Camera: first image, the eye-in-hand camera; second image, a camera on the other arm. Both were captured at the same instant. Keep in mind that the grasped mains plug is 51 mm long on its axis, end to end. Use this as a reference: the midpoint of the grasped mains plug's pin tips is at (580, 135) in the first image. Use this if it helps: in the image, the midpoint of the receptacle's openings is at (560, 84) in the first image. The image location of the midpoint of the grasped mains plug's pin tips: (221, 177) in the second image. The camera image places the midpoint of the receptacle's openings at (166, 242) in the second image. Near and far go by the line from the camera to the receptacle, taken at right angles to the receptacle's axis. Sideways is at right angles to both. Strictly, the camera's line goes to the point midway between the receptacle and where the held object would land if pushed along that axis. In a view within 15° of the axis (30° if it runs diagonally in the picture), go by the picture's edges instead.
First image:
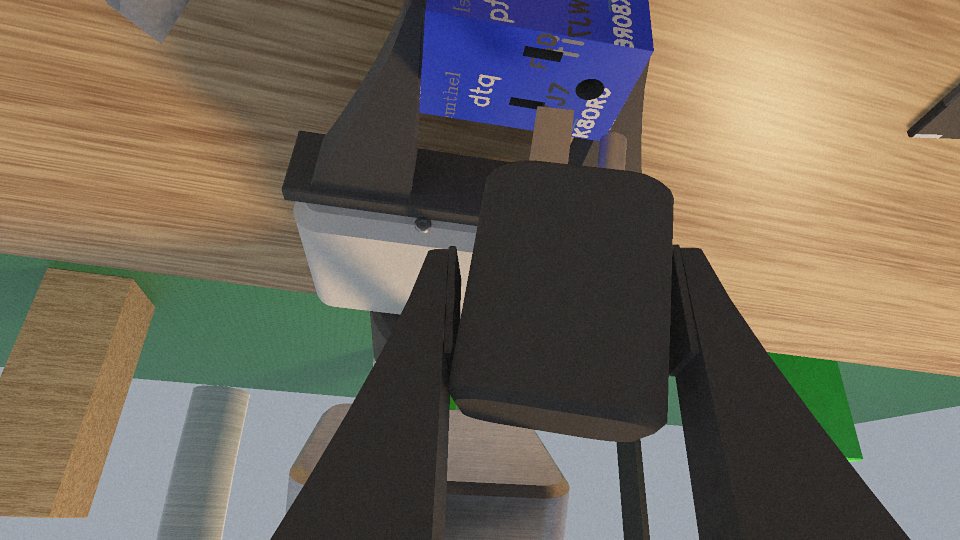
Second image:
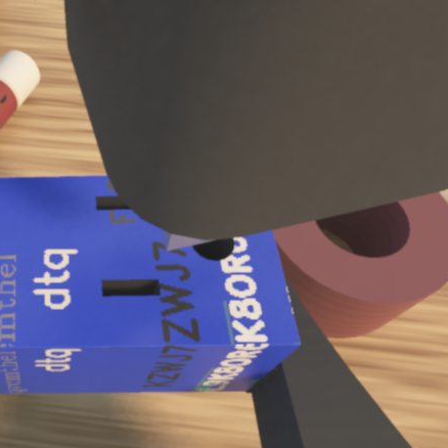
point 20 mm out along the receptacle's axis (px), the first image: (560, 168)
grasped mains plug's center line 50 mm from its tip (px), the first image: (550, 414)
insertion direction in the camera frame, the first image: [0.07, -0.90, 0.44]
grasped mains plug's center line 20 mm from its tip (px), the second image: (279, 28)
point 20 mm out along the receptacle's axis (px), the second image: (207, 134)
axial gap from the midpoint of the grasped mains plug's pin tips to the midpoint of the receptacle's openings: 12 mm
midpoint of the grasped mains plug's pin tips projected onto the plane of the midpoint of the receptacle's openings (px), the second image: (194, 237)
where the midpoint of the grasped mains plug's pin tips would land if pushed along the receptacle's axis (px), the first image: (579, 85)
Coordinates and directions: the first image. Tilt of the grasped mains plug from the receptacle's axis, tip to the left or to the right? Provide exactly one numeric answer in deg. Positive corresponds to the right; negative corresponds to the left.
+6
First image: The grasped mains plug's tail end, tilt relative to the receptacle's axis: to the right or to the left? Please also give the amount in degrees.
left, 6°
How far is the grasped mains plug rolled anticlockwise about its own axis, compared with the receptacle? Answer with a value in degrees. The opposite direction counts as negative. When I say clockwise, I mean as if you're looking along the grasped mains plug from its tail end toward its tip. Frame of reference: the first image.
+11
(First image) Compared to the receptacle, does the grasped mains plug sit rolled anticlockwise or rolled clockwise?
anticlockwise
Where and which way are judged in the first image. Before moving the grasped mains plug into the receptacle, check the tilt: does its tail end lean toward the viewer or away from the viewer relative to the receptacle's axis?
away
